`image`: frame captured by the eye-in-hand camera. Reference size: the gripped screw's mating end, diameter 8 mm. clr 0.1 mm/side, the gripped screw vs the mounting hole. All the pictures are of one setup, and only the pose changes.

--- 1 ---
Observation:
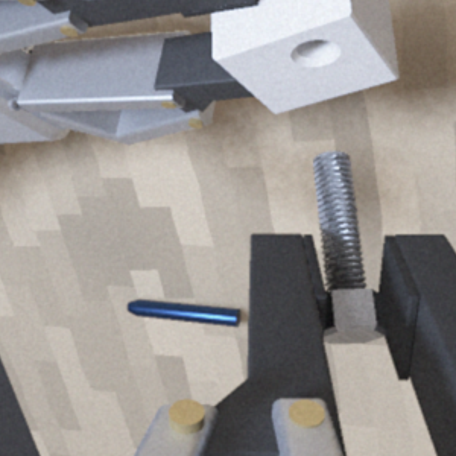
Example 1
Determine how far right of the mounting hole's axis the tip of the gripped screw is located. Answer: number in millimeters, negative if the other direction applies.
1.6
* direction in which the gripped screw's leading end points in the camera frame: [-0.03, -0.90, 0.44]

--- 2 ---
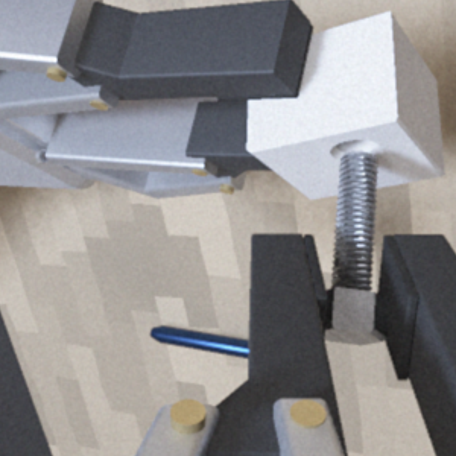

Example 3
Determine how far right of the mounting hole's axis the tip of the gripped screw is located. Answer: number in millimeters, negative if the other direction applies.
0.6
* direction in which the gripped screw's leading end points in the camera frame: [0.14, -0.89, 0.42]

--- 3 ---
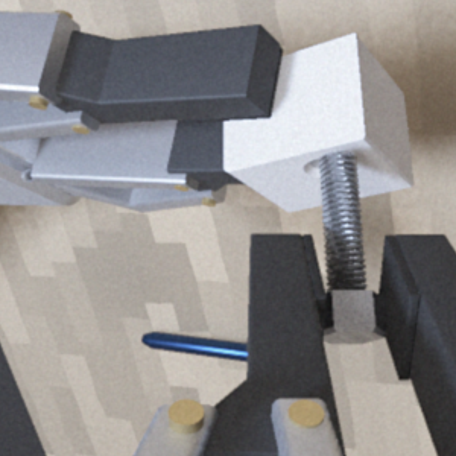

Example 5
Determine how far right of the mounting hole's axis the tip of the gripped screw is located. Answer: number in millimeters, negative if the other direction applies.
2.1
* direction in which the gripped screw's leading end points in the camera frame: [0.01, -0.90, 0.43]

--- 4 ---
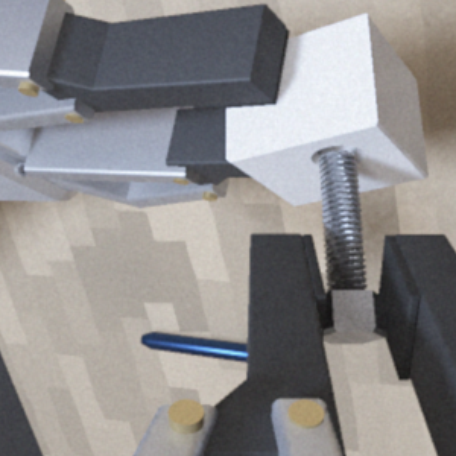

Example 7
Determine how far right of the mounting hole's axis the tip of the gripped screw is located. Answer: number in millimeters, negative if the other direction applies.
0.0
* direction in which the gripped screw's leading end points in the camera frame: [0.01, -0.90, 0.43]

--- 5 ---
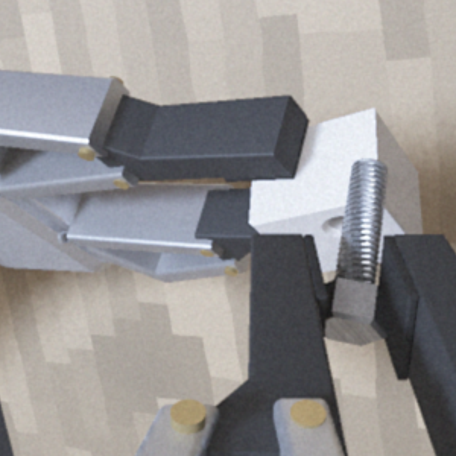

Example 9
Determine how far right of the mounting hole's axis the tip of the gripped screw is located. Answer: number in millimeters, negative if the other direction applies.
5.9
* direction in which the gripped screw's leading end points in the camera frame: [0.22, -0.81, 0.55]

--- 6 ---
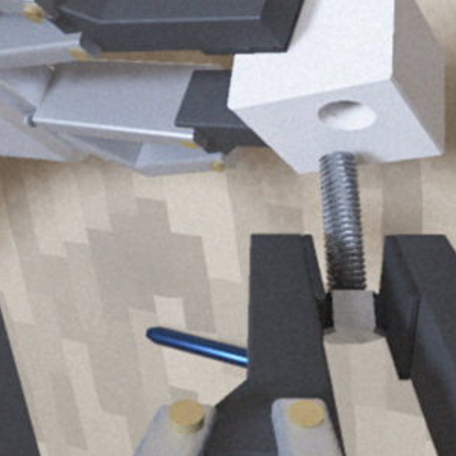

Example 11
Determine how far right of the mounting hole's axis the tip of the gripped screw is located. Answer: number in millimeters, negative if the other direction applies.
-1.1
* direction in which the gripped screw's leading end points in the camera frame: [0.01, -0.90, 0.43]

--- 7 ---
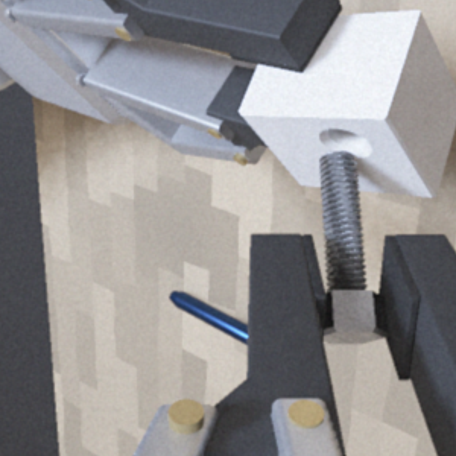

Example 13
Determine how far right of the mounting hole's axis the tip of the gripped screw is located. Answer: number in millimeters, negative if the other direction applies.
-0.5
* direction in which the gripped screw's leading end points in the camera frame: [0.01, -0.90, 0.43]

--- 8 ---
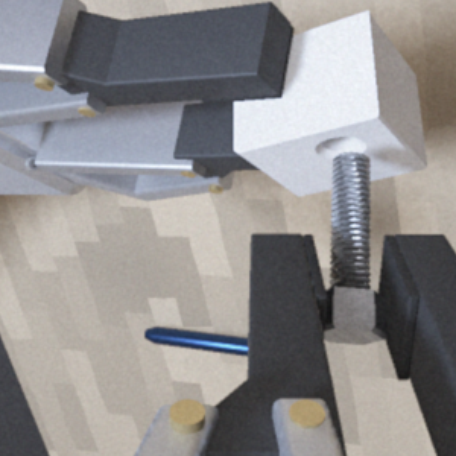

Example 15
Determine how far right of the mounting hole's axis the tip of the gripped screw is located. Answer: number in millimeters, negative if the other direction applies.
2.1
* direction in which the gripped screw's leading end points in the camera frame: [0.09, -0.89, 0.45]
